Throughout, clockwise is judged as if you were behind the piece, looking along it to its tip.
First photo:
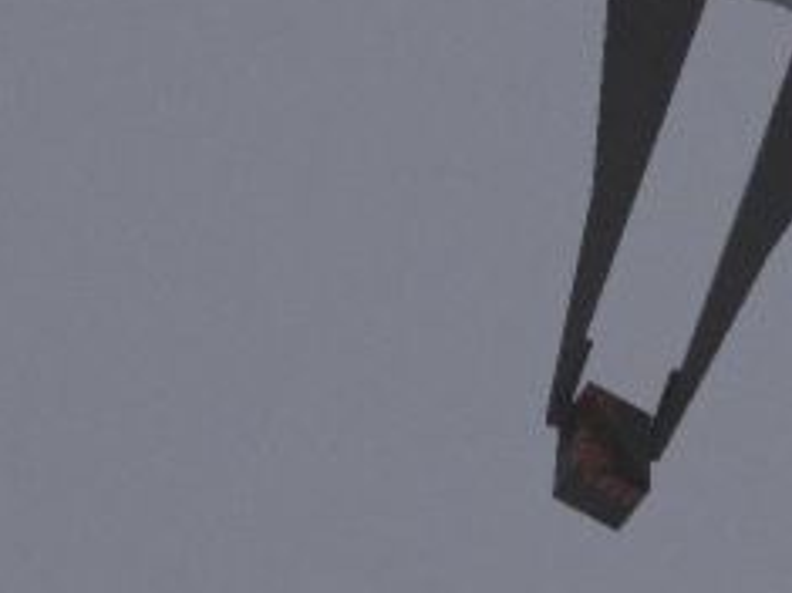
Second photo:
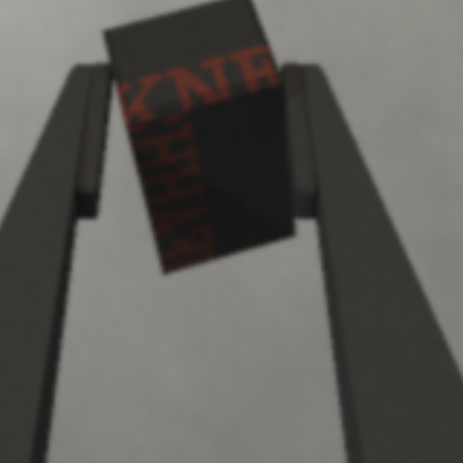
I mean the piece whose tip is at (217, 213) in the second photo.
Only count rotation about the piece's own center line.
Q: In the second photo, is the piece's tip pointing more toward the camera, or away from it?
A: away

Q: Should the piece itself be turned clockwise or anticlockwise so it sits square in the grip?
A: clockwise
